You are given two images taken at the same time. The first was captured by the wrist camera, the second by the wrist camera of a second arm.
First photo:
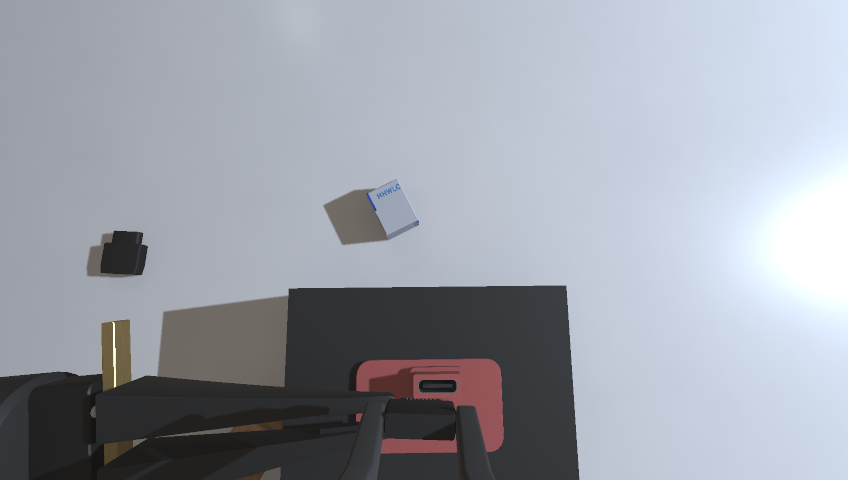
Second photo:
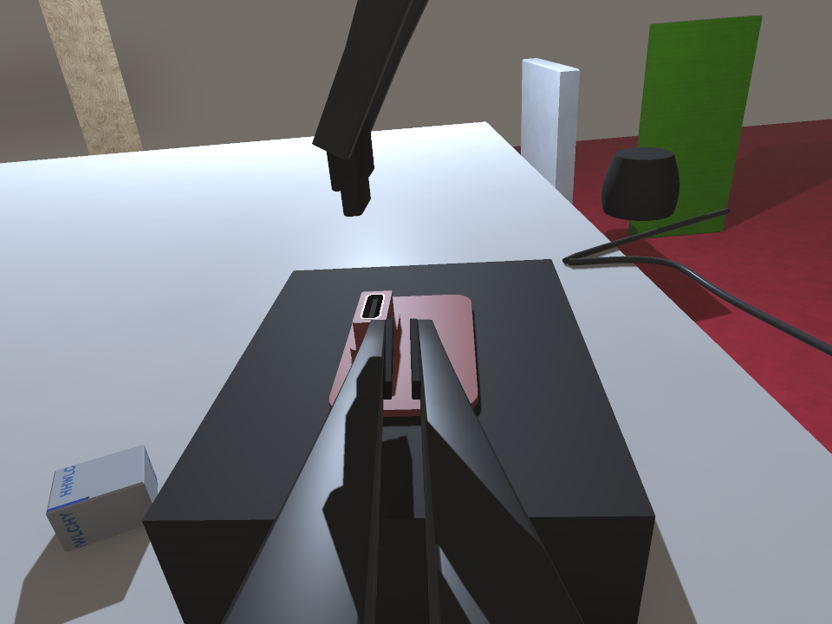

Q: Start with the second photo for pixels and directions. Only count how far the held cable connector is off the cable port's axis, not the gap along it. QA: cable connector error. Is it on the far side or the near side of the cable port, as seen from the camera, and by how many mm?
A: Near side, 7.9 mm
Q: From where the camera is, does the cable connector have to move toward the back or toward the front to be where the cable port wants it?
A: back
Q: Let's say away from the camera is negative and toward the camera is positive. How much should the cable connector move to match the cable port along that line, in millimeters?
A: -7.9 mm
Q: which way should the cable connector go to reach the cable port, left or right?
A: right
